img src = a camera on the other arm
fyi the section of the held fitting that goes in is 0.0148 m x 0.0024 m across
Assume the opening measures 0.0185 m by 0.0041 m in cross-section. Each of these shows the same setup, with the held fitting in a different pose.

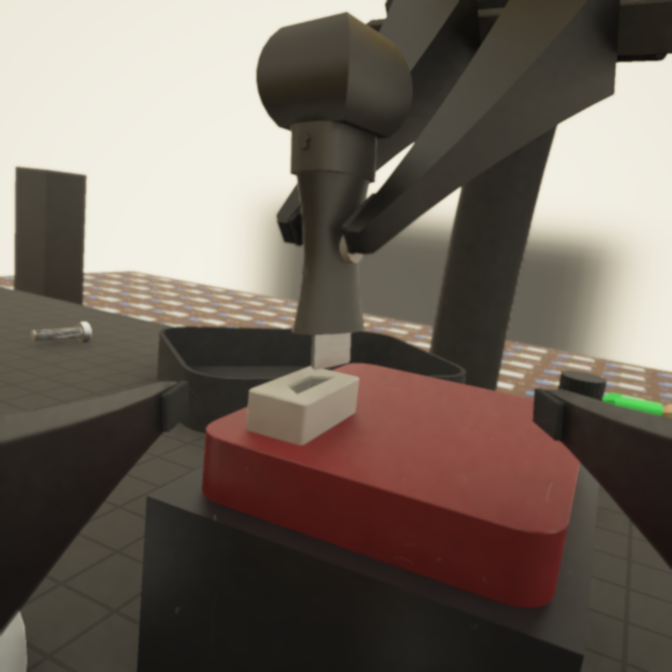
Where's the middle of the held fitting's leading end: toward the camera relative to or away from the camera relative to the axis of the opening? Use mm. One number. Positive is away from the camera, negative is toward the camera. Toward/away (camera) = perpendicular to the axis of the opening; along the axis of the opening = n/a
-2.6
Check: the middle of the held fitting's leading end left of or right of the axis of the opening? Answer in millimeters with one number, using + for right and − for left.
+4.3
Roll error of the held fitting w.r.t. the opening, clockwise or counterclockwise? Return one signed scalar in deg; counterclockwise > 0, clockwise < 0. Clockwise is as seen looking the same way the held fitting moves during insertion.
-9
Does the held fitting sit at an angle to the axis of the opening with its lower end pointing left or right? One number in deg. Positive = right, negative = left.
+5
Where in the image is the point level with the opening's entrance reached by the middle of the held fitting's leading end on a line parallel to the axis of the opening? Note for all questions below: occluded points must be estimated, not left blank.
(326, 387)

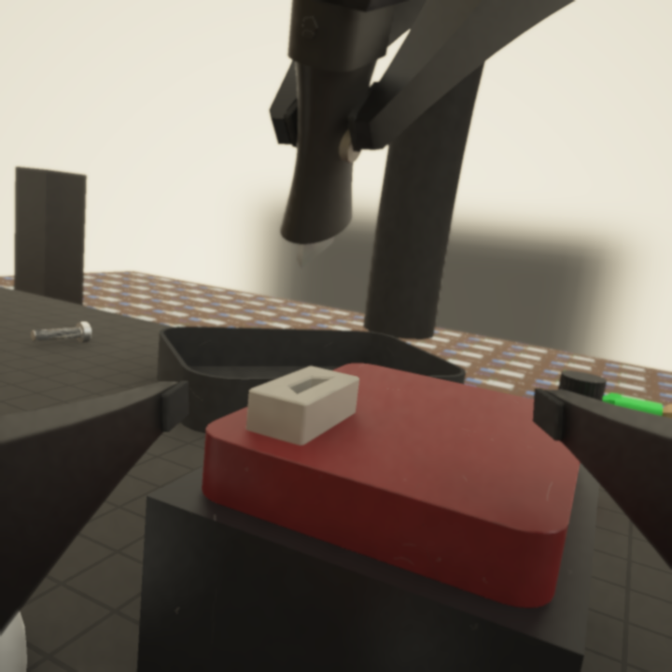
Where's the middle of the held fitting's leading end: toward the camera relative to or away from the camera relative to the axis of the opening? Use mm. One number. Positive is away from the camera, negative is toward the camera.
-1.0
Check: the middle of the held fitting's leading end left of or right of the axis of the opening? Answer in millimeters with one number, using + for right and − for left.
-2.0
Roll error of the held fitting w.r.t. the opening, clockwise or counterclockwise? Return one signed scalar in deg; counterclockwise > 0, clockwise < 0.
0
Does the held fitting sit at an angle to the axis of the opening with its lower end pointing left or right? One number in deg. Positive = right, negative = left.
-1
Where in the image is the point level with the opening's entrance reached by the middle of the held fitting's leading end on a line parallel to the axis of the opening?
(299, 383)

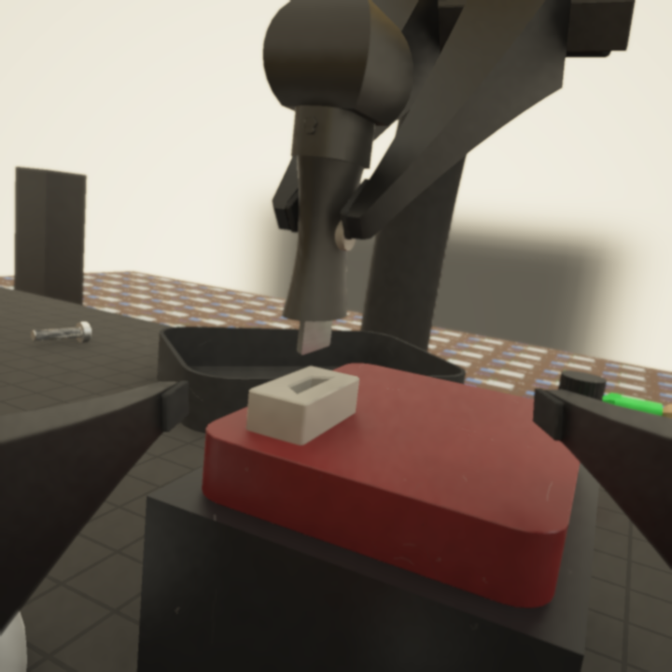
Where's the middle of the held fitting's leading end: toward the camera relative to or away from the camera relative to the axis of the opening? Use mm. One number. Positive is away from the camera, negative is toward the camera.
0.0
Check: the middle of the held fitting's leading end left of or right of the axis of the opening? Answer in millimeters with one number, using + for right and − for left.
0.0
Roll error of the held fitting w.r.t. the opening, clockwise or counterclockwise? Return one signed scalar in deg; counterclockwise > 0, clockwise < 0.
0
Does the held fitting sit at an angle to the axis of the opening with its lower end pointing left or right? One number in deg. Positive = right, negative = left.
0
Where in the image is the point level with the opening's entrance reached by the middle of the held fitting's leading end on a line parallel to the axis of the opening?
(308, 382)

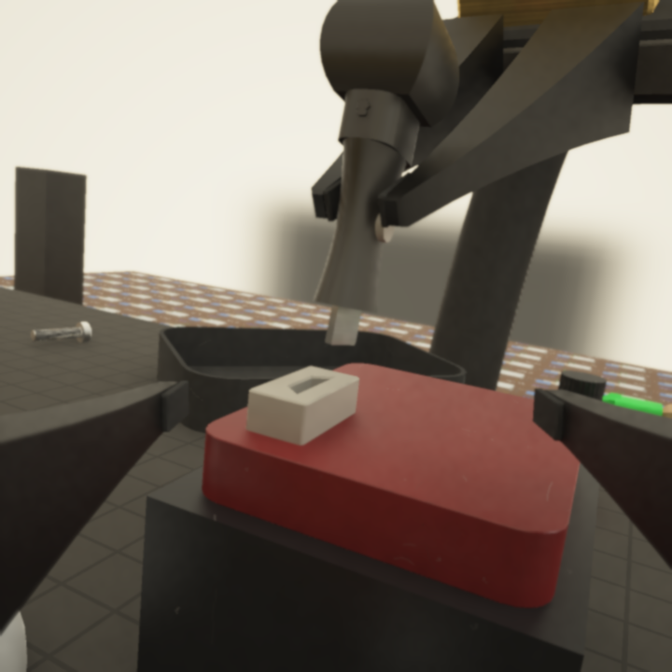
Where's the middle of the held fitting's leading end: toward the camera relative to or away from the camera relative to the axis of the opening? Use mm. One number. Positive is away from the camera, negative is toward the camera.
-6.5
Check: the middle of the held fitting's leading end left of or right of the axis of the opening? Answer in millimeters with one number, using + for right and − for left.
+6.1
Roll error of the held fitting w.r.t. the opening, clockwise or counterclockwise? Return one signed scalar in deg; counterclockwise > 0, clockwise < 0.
+1
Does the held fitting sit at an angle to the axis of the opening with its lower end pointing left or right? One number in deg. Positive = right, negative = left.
-5
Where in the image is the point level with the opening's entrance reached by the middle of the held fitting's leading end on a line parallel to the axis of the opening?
(333, 393)

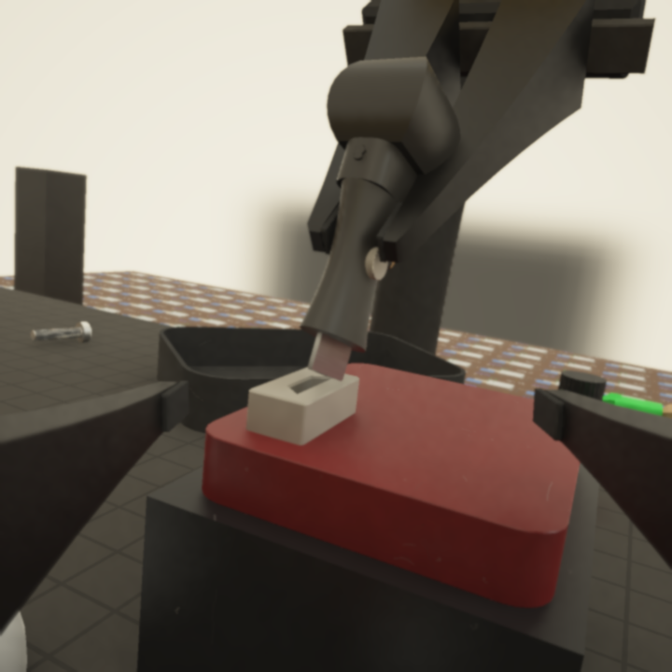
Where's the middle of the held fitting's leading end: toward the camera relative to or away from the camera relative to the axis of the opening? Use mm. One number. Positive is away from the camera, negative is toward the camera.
-6.5
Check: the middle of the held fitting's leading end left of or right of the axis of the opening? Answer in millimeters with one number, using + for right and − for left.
+3.3
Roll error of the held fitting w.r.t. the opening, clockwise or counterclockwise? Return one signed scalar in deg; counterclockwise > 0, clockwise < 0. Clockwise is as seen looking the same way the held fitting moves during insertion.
-7
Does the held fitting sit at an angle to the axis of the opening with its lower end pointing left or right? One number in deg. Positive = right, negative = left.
-10
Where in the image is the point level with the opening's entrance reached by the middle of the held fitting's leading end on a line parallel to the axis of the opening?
(321, 391)

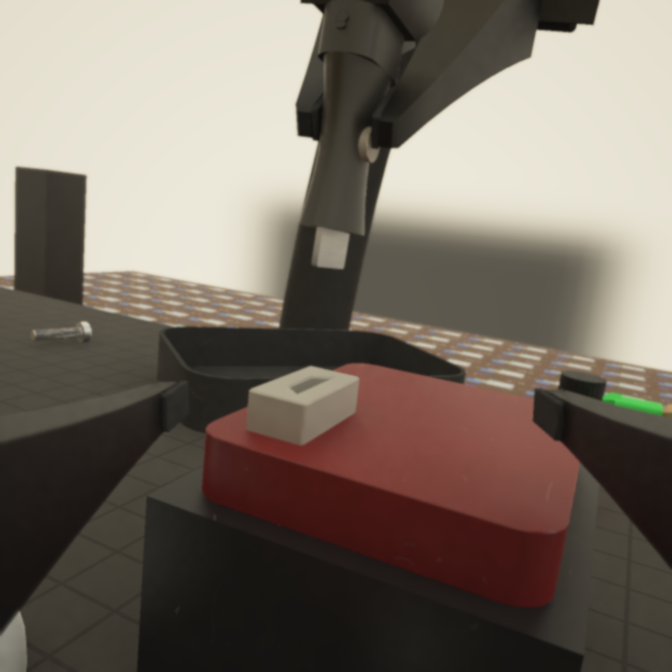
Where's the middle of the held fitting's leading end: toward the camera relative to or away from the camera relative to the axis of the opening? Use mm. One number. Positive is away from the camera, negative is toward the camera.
-2.3
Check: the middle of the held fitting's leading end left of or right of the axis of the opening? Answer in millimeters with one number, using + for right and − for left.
+1.2
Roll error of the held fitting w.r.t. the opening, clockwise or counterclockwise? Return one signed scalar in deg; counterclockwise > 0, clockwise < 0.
0
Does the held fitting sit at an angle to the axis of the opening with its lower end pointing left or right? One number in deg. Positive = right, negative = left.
-3
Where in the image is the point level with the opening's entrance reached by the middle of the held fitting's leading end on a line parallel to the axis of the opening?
(313, 385)

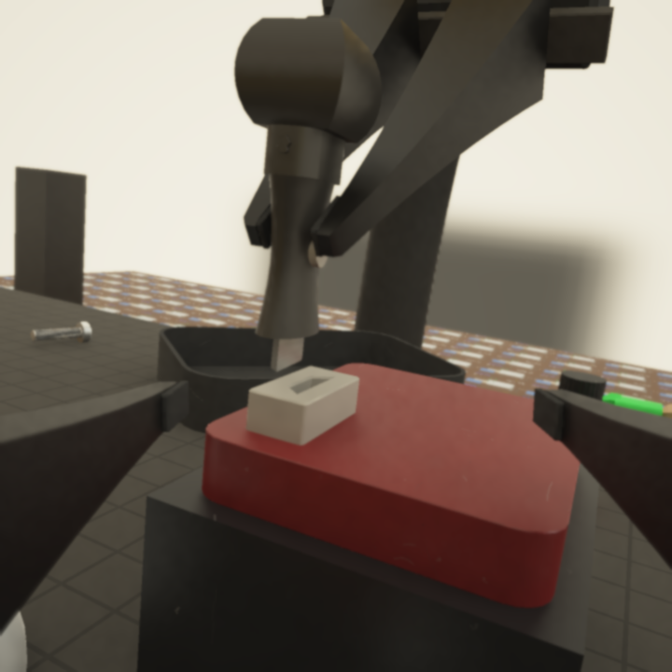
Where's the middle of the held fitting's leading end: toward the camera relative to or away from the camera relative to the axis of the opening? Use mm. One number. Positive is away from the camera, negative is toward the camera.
-0.1
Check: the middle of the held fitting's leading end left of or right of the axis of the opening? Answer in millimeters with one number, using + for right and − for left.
-5.9
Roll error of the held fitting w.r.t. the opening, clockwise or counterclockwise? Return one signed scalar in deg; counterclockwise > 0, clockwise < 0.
+5
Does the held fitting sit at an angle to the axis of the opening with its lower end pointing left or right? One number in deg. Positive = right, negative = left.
0
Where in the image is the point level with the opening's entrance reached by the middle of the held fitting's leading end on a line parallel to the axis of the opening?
(283, 380)

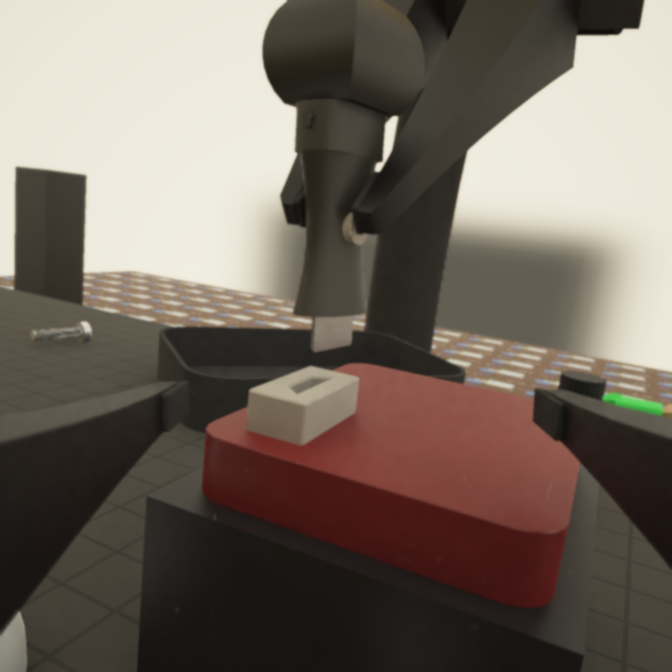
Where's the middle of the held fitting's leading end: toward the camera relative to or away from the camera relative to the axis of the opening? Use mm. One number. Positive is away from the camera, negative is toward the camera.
-2.3
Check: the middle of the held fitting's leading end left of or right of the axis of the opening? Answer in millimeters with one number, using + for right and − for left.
+4.0
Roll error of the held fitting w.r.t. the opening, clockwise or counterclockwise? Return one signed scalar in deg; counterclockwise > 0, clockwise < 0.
-11
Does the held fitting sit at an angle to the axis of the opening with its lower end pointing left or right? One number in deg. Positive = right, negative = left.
+3
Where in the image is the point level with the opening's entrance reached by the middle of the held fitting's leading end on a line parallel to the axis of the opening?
(324, 387)
